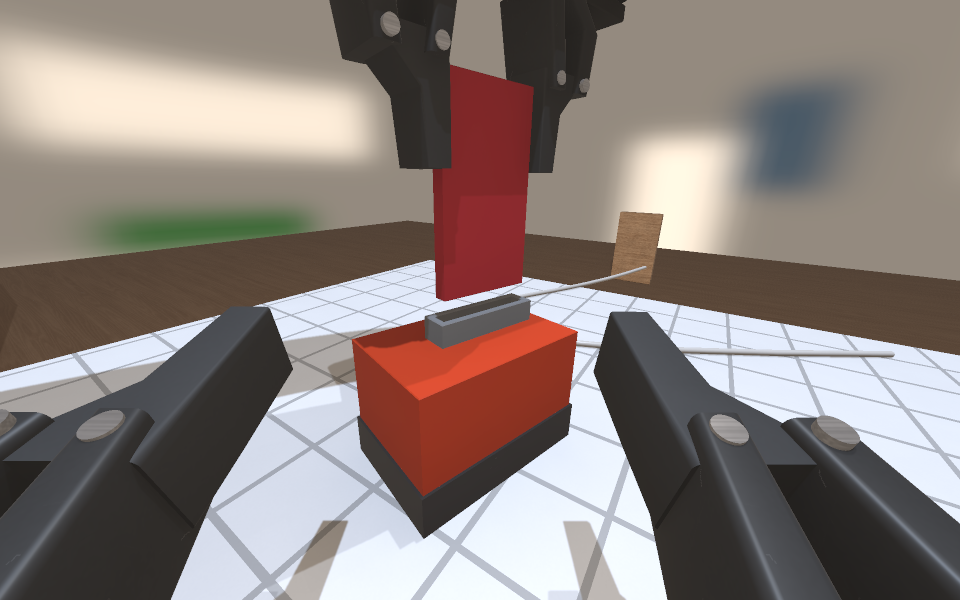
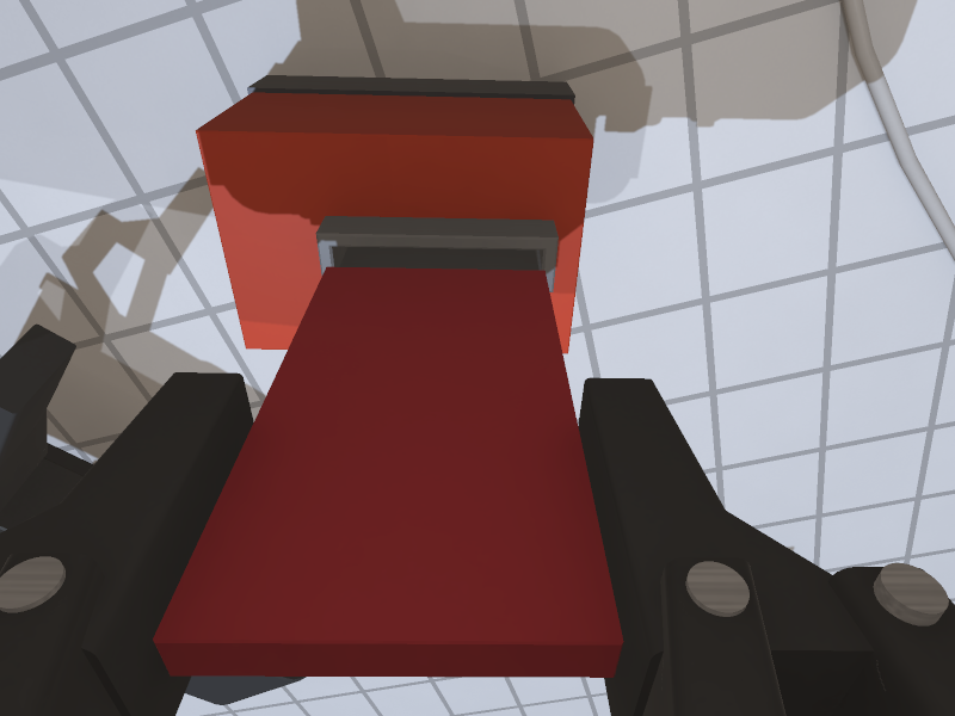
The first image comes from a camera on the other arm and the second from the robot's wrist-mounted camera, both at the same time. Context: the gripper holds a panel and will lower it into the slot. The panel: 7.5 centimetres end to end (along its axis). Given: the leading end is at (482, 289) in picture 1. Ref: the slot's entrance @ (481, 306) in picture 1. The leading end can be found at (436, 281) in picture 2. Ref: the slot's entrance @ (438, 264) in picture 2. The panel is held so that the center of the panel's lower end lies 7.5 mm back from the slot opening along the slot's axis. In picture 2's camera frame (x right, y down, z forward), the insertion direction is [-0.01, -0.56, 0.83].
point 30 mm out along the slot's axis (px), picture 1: (483, 234)
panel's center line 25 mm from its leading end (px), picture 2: (428, 353)
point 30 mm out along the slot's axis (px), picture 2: (428, 344)
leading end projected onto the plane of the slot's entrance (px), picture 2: (438, 264)
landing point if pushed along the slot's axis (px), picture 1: (481, 307)
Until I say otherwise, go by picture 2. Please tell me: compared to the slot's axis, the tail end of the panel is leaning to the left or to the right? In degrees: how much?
0 degrees
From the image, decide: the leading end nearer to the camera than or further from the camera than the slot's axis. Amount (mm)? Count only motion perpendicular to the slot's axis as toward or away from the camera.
0.1 mm further
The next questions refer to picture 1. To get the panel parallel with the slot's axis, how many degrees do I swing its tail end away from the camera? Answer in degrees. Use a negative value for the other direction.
0
